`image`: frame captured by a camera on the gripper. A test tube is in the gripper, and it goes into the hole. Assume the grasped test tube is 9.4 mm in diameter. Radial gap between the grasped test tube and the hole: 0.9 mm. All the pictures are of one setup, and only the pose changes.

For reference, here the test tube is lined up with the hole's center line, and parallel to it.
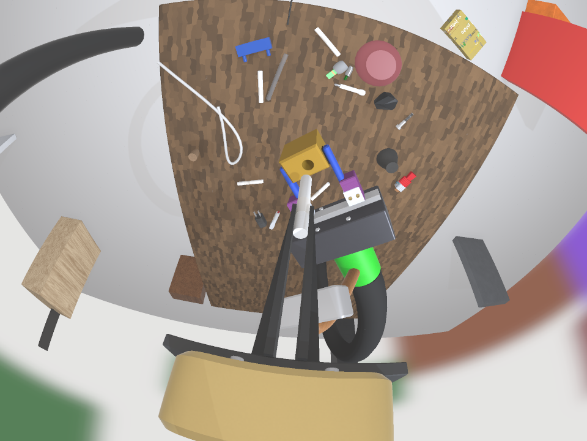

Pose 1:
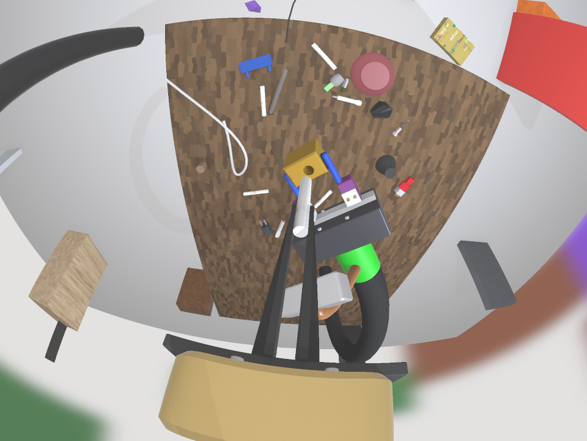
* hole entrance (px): (308, 170)
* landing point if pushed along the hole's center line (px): (308, 159)
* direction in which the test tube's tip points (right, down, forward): [0.10, -0.61, 0.79]
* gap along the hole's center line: 46.9 mm

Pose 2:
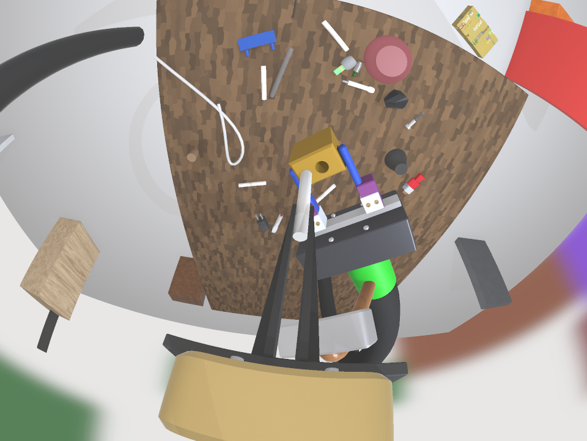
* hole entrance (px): (321, 167)
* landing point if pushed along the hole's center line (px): (306, 173)
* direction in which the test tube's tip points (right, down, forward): [0.10, -0.73, 0.67]
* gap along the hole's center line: 0.7 mm

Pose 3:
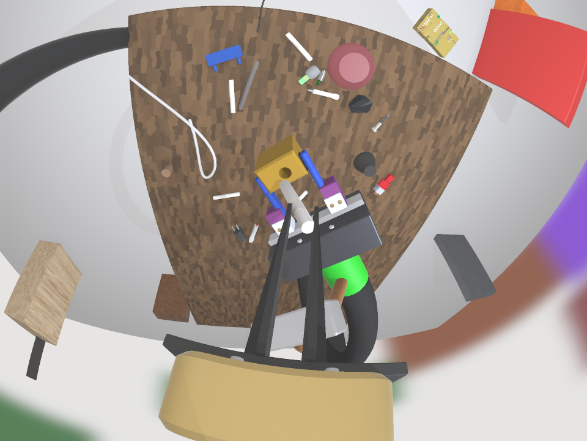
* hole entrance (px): (284, 173)
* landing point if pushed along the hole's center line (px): (284, 178)
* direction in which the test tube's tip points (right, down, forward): [-0.26, -0.52, 0.81]
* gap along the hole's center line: 10.2 mm

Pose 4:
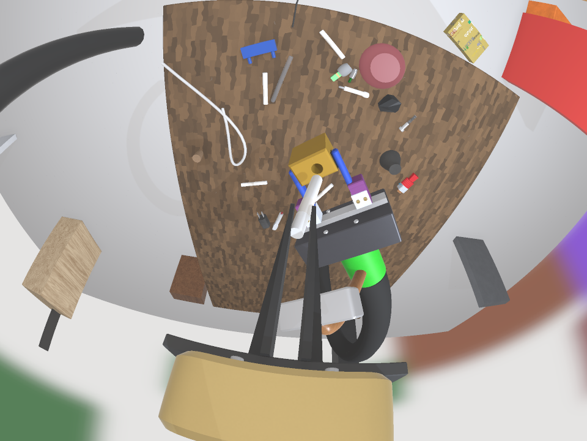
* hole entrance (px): (316, 168)
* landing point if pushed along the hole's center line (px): (317, 164)
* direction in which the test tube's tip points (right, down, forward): [0.27, -0.64, 0.72]
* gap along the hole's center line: 27.7 mm

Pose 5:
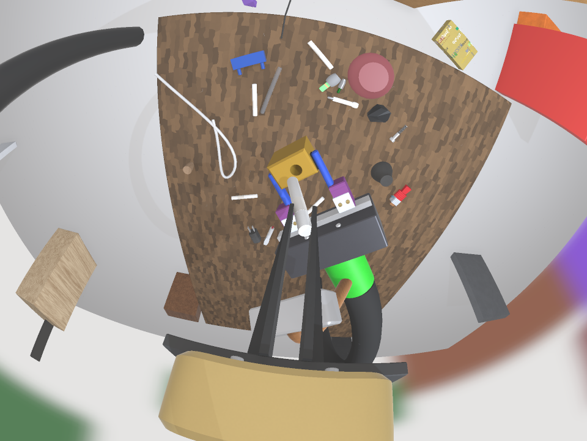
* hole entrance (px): (295, 170)
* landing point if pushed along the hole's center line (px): (294, 171)
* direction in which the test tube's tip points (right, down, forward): [-0.13, -0.60, 0.79]
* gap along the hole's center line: 20.1 mm

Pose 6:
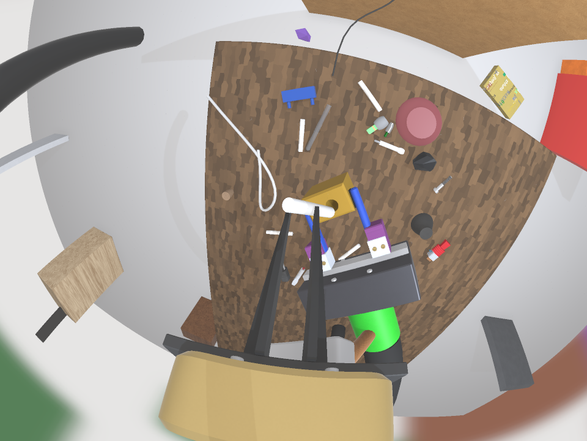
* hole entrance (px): (331, 205)
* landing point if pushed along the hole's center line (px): (330, 211)
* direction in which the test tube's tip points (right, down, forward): [0.52, 0.04, 0.85]
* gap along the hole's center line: 2.2 mm

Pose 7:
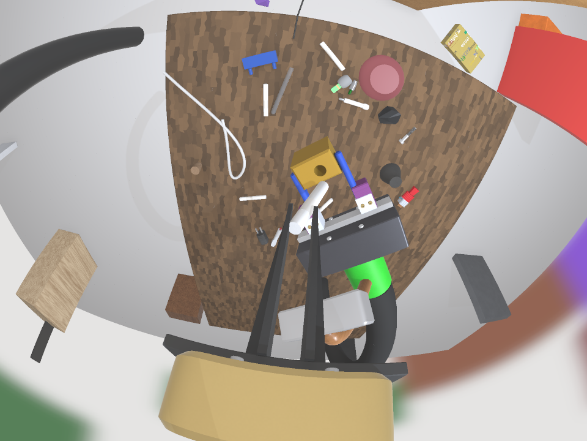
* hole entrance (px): (320, 170)
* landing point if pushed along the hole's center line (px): (323, 175)
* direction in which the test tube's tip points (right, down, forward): [0.38, -0.51, 0.77]
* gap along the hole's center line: 20.5 mm
